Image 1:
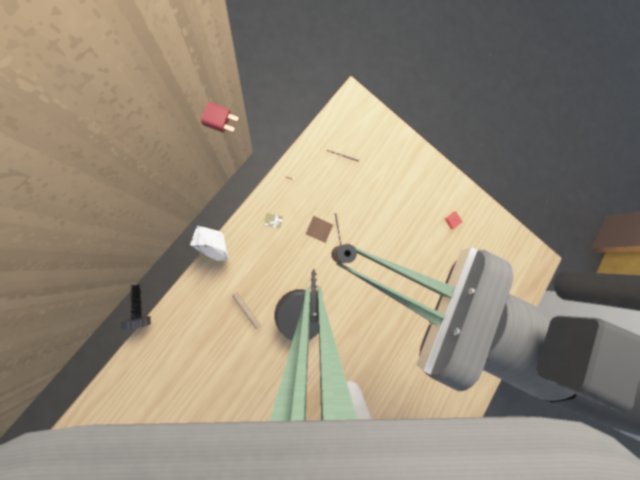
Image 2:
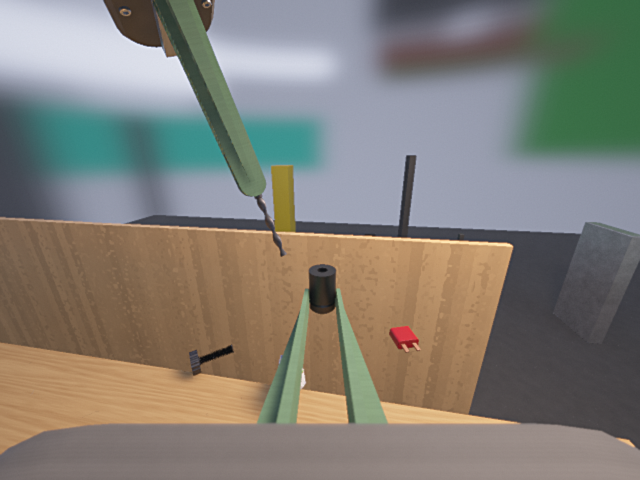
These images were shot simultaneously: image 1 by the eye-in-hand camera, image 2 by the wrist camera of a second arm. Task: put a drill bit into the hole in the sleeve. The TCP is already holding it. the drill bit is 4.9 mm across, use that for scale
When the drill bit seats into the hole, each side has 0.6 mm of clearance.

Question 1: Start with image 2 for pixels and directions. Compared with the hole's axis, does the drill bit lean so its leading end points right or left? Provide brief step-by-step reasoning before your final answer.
Leading end at (283, 255)
30 mm back along its center line: (264, 211)
If it were straight, that would be at (281, 209)
The difference has a component of 16.6 px left
At about 1.68 px/mm, that's 16.6 / 1.68 = 9.9 mm
Its tail end leans asin(9.9 / 30) = 19° that way, so its leading end points right
=> right

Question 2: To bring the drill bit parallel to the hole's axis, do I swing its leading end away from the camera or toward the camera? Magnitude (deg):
away, 2 degrees

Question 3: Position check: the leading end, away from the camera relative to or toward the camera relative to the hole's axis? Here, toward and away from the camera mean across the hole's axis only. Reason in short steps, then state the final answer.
Image 2: leading end at (283, 255), hole at (322, 270)
Image 1: leading end at (314, 271), hole at (347, 253)
Let g be the gap along the axis, d the offset away from image 2's camera, and s the offset to the right in image 2
s ≈ -23.1 mm
In image 2 it looks 9.3 mm out along the axis: 0.9 g + 0.44 d + 0.04 s = 9.3
In image 1 it looks -27.0 mm out along the axis: 0.3 g - 0.83 d + 0.47 s = -27.0
Solving: g = 1.6 mm, d = 20.0 mm
=> away

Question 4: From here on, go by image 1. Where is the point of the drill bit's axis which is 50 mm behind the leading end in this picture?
(314, 300)

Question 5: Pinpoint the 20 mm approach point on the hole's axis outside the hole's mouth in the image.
(355, 252)

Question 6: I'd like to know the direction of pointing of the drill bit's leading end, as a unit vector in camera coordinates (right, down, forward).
[-0.03, -0.20, 0.98]

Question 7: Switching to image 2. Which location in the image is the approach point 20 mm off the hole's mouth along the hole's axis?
(322, 237)

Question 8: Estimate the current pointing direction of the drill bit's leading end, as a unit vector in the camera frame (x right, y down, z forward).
[0.33, 0.89, 0.30]

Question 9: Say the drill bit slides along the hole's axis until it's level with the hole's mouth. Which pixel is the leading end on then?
(283, 257)

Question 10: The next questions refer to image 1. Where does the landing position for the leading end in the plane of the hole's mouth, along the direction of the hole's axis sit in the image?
(313, 271)

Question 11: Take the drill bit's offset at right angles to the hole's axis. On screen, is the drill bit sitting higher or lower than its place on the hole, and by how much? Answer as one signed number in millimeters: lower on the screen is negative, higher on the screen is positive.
-14.1 mm

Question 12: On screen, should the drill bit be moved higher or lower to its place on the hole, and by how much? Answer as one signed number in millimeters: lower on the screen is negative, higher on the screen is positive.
+14.1 mm

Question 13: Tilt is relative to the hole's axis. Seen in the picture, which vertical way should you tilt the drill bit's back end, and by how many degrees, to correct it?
Up, 17°

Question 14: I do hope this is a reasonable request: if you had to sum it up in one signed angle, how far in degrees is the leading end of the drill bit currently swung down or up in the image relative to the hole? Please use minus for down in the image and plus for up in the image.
+17°

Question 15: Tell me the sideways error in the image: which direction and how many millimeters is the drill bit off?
Left, 27.1 mm

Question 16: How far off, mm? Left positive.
27.1 mm

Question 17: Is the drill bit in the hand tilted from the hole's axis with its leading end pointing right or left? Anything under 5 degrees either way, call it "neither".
right

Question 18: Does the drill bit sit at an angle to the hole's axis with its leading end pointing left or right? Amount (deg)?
right, 9 degrees
